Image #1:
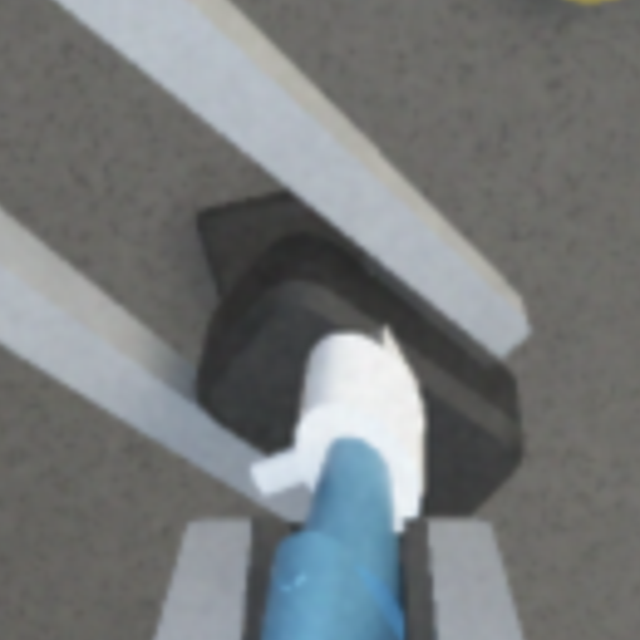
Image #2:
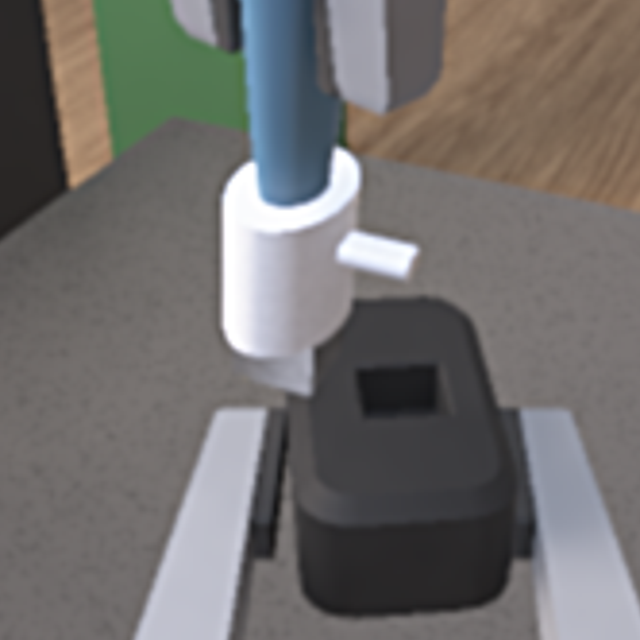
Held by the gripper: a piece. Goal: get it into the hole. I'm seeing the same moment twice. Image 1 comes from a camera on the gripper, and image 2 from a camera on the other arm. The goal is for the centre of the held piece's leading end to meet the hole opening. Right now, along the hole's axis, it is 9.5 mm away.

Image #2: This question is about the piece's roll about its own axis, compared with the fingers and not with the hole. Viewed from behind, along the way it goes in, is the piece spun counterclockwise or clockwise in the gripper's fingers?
counterclockwise
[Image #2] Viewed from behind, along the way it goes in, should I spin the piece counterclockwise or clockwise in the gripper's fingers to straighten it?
clockwise
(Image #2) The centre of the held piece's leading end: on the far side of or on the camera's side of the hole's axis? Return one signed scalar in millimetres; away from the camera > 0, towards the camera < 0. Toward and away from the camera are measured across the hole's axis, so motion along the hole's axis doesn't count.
-8.3
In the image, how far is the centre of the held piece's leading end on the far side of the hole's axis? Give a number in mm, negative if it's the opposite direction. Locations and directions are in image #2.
-8.3
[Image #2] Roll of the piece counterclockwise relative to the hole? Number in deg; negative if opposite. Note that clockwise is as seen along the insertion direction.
-26
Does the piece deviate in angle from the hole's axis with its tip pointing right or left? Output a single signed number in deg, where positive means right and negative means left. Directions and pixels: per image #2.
-3
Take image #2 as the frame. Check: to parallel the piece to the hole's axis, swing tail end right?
no
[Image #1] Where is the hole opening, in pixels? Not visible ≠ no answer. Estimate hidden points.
(351, 431)
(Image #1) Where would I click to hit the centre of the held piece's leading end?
(368, 367)
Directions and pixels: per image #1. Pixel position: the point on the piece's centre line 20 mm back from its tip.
(358, 468)
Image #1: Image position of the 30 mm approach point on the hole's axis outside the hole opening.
(344, 577)
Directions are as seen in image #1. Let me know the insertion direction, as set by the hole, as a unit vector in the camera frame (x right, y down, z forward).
[0.05, -0.43, 0.90]
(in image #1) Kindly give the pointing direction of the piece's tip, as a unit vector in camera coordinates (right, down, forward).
[0.08, -0.46, 0.88]
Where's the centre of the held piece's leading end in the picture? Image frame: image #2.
(288, 364)
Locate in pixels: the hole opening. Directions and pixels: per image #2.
(402, 388)
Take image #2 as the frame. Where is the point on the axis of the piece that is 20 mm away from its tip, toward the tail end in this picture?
(293, 190)
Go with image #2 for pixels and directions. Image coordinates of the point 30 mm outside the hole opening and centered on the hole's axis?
(406, 145)
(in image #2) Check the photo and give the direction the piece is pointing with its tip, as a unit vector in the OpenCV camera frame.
[-0.07, 0.89, 0.46]
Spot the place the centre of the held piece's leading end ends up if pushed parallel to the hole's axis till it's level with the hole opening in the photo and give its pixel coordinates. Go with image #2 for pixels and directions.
(291, 436)
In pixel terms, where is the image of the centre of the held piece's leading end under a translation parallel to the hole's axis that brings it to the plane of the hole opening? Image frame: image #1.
(369, 328)
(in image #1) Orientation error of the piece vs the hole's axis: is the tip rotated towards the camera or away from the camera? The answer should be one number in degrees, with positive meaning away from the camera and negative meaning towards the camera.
-3
